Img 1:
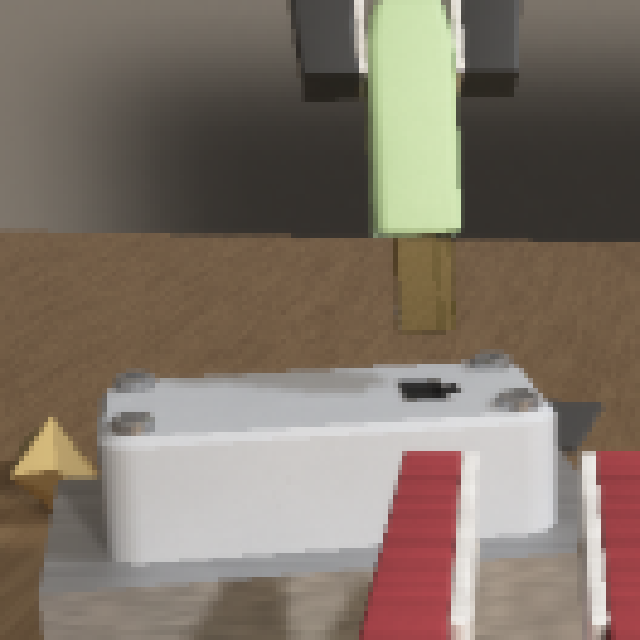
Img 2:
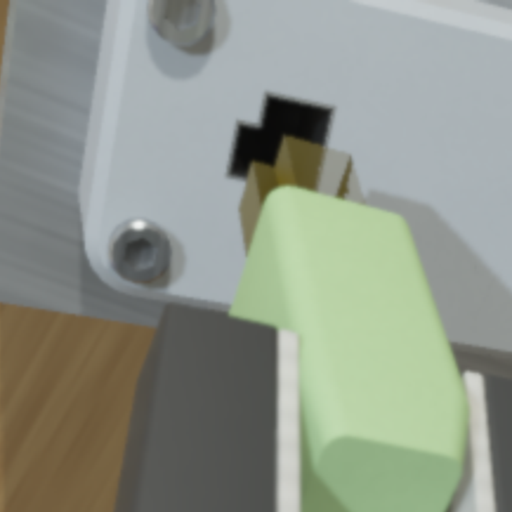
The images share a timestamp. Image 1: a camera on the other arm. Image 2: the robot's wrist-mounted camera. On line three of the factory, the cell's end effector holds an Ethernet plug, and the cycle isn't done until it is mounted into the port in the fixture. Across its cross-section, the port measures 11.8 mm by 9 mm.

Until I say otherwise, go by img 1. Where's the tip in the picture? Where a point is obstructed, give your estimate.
[419, 331]
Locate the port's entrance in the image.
[422, 390]
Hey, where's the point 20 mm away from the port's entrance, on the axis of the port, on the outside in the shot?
[419, 265]
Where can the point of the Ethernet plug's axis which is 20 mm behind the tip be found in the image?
[414, 202]
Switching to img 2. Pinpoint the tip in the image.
[299, 198]
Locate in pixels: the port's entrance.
[287, 160]
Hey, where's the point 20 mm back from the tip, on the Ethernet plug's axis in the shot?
[323, 302]
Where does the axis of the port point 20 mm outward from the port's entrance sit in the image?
[322, 213]
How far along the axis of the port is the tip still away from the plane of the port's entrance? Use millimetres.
9.2 mm
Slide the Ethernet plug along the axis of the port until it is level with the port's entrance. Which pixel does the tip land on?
[284, 174]
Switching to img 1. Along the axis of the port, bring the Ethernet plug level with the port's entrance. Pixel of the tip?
[421, 387]
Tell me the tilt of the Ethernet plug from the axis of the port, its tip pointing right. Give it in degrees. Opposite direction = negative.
+1
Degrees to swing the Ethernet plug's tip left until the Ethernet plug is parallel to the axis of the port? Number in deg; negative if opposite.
+1
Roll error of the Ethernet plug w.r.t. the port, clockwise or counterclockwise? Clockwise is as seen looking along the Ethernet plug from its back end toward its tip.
Clockwise
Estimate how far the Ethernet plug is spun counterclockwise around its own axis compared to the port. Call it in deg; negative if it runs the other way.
-3
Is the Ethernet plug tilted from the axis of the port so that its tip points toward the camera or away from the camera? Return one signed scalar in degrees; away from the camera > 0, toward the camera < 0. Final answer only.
-12
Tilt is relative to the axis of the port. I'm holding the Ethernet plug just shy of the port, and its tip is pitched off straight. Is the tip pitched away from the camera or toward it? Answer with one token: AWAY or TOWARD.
TOWARD
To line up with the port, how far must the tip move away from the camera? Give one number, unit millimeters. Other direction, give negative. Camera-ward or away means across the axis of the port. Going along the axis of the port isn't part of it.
-1.4
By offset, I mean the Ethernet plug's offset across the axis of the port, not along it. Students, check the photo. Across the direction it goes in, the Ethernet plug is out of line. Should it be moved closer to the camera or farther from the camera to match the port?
Closer
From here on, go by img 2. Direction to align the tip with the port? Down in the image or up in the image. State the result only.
Up
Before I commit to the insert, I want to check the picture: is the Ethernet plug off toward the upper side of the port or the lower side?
It's off toward the lower side in the picture.
